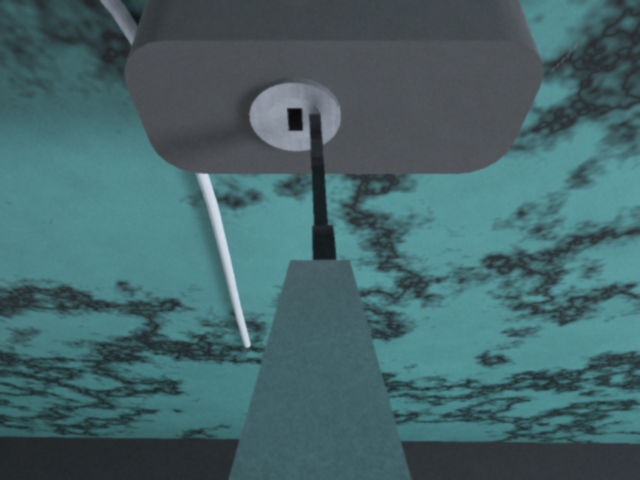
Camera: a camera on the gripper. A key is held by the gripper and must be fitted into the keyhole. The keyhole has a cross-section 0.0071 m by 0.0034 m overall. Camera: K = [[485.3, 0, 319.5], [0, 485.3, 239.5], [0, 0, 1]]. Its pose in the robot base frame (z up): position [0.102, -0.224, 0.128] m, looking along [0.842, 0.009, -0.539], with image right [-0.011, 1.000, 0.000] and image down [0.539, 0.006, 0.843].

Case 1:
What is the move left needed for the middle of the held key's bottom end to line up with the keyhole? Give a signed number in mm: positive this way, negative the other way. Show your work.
Tip at [314, 117], keyhole at [295, 119]
Gap along the axis ≈ 0.2 mm
Pushed straight in, it lands at [314, 116]
Its miss has a component of 19.5 px right
Scale that way ≈ 4.43 px/mm
Offset = 19.5 / 4.43 = 4.4 mm
So: 4.4

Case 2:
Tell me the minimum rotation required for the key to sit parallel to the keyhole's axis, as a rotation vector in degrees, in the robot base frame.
[2, 1, 0]

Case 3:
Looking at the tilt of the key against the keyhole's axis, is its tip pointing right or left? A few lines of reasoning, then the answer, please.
Tip at [314, 117]
30 mm back along its center line: [320, 226]
If it were straight, that would be at [313, 227]
The difference has a component of 6.7 px right
At about 5.23 px/mm, that's 6.7 / 5.23 = 1.3 mm
Its back end leans asin(1.3 / 30) = 2° that way, so its tip points left
So: left

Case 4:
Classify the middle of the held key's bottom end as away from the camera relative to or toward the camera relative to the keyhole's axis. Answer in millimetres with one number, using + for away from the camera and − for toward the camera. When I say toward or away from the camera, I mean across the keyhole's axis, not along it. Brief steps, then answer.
Tip at [314, 117], keyhole at [295, 119]
Gap along the axis ≈ 0.2 mm
Pushed straight in, it lands at [314, 116]
Its miss has a component of 3.9 px toward the camera
Scale that way ≈ 3.32 px/mm
Offset = 3.9 / 3.32 = 1.2 mm
So: -1.2

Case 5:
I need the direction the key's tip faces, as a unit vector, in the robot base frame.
[0.02, -0.04, -1.00]

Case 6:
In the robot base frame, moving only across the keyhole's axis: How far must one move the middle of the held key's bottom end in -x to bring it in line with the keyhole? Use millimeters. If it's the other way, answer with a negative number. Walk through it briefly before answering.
Move right ≈ -4.4 mm, along [0.03, 1.00, 0.00]
Move away from the camera ≈ 1.2 mm, along [1.00, -0.03, 0.00]
x: -4.4 × 0.03 + 1.2 × 1.0 = 1.1 mm
So: -1.1

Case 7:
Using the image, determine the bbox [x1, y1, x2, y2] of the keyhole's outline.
[286, 107, 303, 130]

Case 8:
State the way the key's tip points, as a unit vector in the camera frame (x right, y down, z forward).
[-0.04, -0.83, 0.55]

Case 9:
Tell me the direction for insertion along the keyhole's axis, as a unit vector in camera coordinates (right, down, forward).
[0.00, -0.84, 0.54]
